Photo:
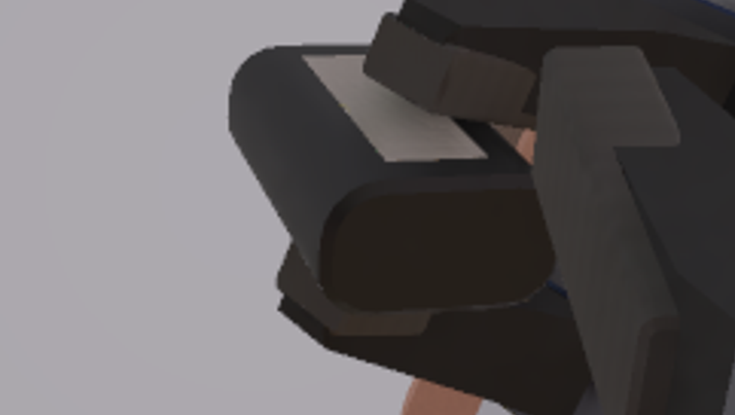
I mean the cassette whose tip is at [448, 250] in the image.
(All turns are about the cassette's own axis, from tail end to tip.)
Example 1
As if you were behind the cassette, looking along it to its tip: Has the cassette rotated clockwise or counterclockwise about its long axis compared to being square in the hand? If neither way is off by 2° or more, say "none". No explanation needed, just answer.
clockwise

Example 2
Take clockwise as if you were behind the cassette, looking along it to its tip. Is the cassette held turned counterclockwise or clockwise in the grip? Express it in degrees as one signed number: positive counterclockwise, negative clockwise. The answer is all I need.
-18

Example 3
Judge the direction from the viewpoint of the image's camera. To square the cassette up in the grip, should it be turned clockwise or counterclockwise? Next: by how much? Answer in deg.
18° clockwise

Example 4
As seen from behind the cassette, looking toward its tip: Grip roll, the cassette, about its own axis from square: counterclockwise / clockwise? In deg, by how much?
18° clockwise
